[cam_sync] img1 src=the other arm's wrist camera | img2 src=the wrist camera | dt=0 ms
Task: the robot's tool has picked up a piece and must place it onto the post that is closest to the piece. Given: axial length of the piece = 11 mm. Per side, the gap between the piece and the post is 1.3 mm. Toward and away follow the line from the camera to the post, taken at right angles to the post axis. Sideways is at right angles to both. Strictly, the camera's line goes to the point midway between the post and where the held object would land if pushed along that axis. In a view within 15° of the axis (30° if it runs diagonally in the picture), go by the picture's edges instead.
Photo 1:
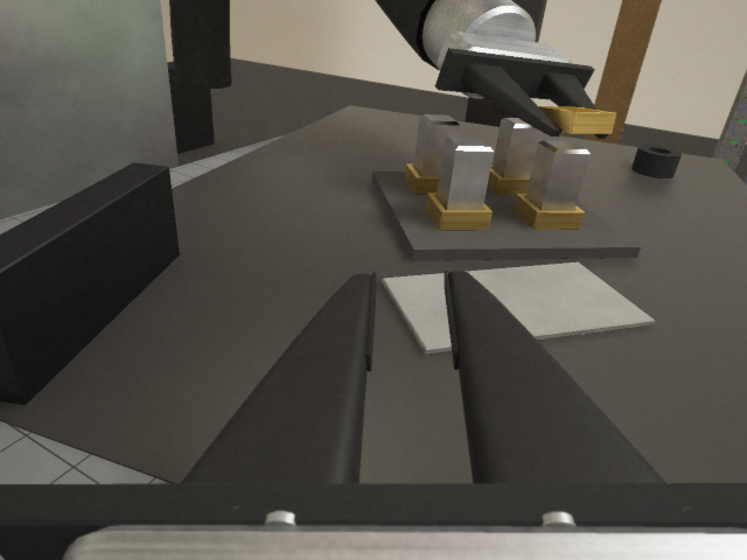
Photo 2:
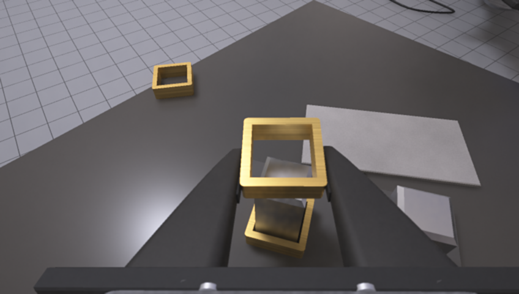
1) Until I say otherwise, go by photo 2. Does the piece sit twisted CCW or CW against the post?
It sits twisted 15° CCW.
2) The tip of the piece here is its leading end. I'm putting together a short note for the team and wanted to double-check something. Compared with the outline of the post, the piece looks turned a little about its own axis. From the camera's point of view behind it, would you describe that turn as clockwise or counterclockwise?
Counterclockwise
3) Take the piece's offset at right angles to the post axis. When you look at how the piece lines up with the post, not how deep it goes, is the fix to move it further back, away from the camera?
No
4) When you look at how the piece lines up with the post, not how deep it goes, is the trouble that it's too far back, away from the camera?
Yes
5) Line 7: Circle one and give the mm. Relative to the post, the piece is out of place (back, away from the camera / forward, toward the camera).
Back, away from the camera, 0.9 mm
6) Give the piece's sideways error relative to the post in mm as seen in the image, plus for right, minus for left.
-2.1 mm
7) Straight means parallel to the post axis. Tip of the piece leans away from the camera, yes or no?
Yes
